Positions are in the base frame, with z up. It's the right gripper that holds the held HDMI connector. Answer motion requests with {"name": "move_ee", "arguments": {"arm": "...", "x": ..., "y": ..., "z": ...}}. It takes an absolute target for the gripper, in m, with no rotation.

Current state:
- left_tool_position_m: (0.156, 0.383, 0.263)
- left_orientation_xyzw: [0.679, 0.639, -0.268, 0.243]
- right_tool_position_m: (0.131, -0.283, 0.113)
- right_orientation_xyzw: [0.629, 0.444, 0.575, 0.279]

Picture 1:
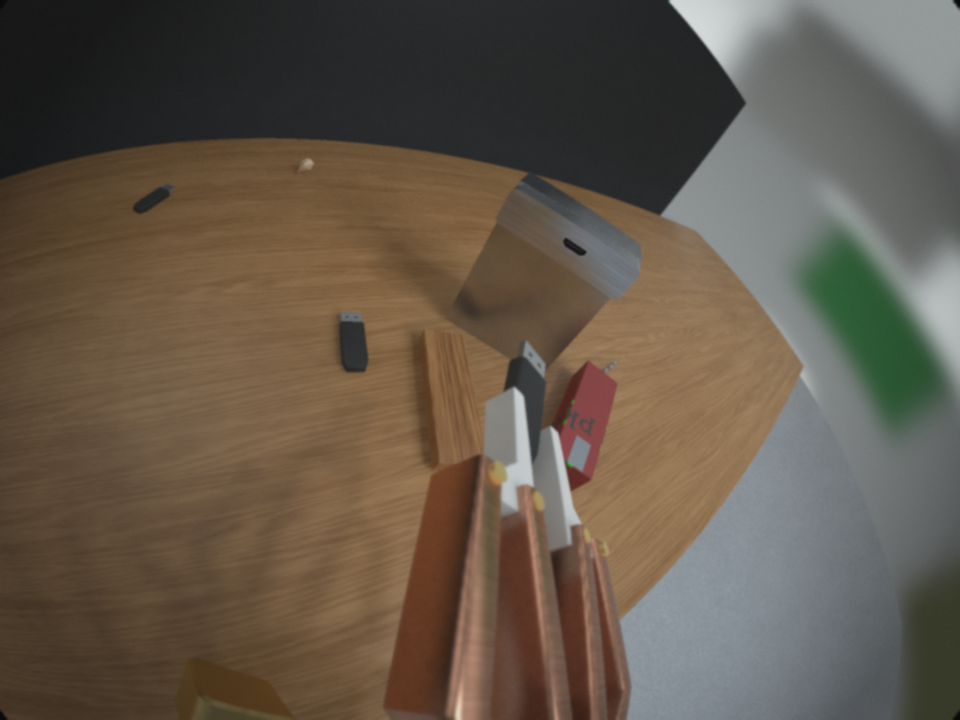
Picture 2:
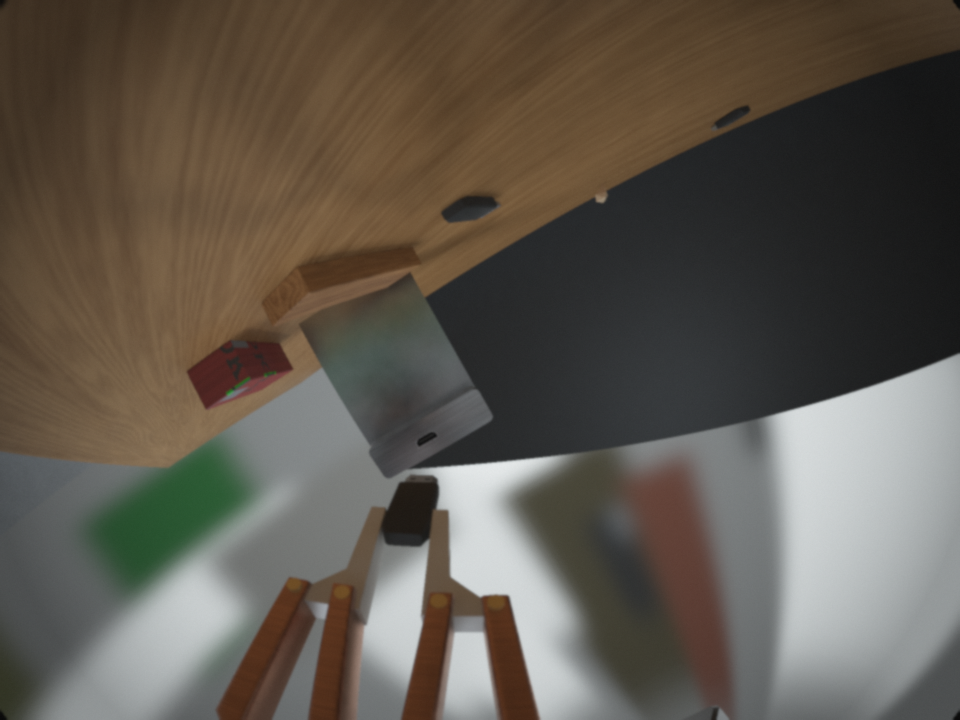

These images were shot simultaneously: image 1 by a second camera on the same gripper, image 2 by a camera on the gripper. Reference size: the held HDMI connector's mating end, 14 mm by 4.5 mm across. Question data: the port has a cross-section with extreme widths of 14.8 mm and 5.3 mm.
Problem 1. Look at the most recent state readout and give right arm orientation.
[0.629, 0.444, 0.575, 0.279]
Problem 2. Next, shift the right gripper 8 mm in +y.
{"name": "move_ee", "arguments": {"arm": "right", "x": 0.131, "y": -0.275, "z": 0.113}}
